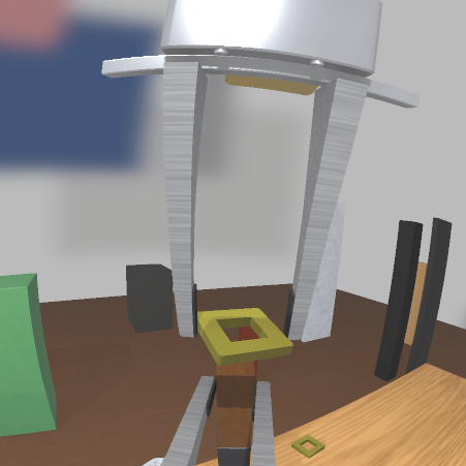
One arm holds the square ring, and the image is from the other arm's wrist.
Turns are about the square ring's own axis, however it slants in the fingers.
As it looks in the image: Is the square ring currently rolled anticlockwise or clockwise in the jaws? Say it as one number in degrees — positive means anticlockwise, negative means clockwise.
+23
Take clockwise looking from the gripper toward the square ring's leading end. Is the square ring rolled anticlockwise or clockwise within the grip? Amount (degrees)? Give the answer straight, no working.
Anticlockwise, 23°
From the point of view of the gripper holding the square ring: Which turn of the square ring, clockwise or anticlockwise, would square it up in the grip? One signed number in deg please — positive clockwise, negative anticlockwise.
+23
